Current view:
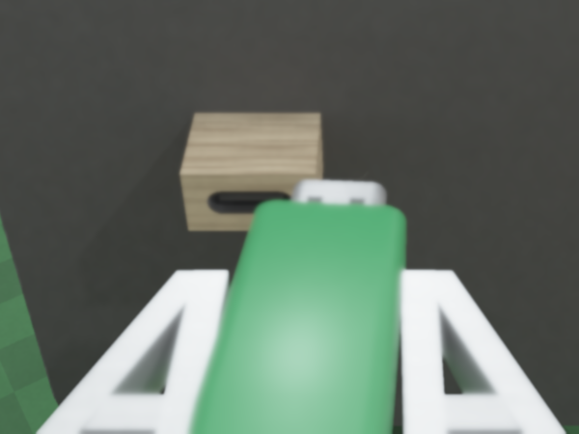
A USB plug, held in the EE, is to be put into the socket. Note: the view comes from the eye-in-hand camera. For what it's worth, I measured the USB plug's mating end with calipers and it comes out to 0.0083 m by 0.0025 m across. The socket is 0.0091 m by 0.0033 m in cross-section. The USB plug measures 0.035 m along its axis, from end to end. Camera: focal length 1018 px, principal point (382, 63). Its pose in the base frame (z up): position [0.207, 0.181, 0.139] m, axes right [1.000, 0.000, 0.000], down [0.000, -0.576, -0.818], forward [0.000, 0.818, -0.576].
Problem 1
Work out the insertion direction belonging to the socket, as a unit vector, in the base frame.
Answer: [0.00, 1.00, 0.00]
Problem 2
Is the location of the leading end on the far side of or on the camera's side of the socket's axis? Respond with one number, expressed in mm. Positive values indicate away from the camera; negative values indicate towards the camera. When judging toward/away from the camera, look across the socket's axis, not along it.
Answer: -12
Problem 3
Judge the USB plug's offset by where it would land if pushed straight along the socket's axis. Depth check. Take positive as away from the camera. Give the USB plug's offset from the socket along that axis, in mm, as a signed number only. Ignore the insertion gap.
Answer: -12
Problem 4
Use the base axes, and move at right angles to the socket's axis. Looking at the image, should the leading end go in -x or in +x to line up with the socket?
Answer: -x
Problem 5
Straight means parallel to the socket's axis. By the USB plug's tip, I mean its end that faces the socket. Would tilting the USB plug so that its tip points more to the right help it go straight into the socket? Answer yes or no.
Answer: no
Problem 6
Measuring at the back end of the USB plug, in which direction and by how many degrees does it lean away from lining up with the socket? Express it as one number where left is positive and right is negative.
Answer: +5°
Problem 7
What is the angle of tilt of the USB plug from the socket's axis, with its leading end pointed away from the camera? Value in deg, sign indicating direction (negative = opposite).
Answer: +9
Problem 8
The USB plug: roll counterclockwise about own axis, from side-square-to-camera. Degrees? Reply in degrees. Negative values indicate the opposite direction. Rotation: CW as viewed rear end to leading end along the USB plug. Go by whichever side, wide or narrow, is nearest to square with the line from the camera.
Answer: +10
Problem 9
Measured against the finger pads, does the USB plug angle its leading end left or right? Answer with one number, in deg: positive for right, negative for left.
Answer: +4
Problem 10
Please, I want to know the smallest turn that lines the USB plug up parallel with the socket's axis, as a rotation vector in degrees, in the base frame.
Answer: [9, 0, 4]
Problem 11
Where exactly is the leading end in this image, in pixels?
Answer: (340, 191)
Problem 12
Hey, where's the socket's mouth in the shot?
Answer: (250, 202)
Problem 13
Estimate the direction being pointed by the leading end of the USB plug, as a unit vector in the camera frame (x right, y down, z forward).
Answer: [0.07, -0.43, 0.90]
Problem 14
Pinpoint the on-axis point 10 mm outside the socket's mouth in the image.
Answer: (239, 274)
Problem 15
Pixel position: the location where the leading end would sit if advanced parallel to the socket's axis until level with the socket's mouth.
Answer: (343, 122)
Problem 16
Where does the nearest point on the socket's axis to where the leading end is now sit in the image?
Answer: (239, 275)
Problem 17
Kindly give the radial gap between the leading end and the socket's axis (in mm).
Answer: 15 mm
